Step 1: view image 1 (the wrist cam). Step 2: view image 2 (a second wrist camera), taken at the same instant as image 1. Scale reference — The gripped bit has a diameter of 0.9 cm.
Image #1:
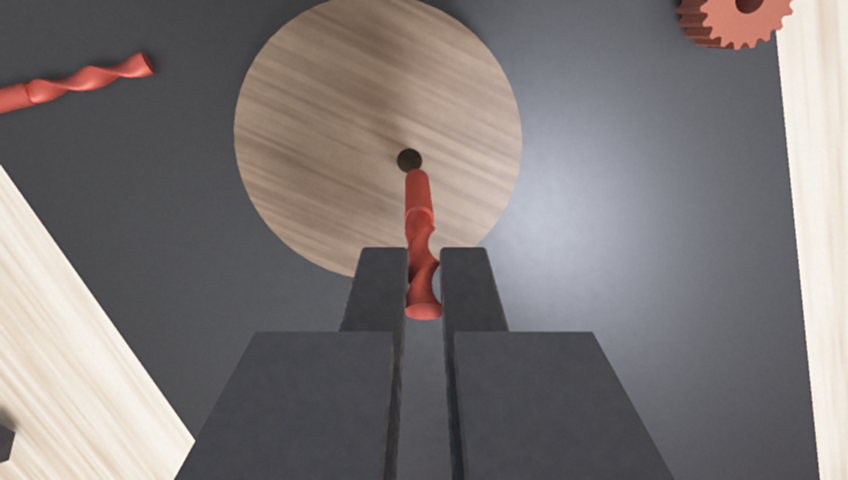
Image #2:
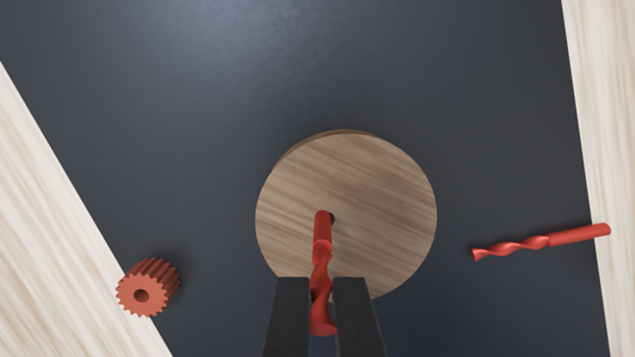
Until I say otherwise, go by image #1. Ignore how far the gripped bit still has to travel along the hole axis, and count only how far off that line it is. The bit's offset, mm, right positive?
3.0 mm
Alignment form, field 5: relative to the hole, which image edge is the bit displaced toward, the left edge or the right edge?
Right edge
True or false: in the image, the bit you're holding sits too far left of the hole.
False
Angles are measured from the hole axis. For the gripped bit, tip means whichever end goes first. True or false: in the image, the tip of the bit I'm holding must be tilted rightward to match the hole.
True
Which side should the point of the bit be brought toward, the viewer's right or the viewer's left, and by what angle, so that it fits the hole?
The viewer's right, 2°
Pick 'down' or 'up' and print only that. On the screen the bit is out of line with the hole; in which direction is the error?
down
